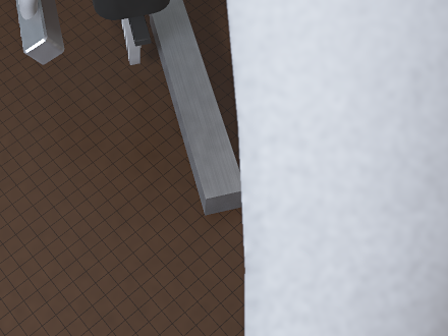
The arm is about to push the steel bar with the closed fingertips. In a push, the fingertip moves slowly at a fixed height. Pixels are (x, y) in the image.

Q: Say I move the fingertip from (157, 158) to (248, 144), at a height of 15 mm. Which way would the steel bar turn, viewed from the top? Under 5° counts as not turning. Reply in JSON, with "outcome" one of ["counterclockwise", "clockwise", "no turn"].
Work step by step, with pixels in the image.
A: In the image, it goes mostly right.
The center of mass is at (192, 96).
The push's line passes below the center of mass.
Pushing right, below the center of mass, turns it counterclockwise.
Answer: {"outcome": "counterclockwise"}
